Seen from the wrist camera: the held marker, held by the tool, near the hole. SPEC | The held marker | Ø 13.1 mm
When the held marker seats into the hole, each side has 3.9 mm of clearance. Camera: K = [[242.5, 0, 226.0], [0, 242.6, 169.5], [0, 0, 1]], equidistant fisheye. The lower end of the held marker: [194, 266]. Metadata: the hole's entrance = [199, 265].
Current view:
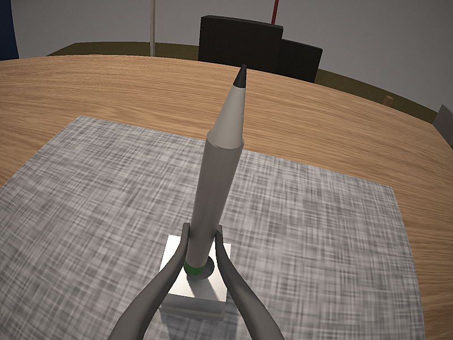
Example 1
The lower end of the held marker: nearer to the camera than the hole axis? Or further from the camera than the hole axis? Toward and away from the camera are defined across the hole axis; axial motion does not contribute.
nearer

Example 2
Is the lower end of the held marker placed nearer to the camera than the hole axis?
yes

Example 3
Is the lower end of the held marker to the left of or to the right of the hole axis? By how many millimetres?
left, 3 mm

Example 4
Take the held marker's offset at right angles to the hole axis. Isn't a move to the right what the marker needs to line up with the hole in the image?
Yes

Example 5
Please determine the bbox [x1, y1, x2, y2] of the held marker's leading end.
[185, 259, 202, 274]

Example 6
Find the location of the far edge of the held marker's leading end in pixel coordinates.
[194, 259]

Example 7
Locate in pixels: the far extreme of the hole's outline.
[199, 252]

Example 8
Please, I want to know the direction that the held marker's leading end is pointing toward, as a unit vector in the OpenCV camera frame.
[-0.21, 0.73, 0.65]

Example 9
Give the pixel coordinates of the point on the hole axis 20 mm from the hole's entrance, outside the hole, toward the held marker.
[199, 251]

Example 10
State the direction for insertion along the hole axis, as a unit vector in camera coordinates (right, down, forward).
[-0.11, 0.74, 0.66]

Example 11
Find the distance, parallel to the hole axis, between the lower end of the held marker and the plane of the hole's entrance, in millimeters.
6 mm

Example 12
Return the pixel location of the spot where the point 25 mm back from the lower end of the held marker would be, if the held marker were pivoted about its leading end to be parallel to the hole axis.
[194, 248]

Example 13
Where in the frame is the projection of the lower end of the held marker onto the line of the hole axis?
[199, 262]

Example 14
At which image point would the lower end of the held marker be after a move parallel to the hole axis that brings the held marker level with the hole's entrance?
[194, 270]
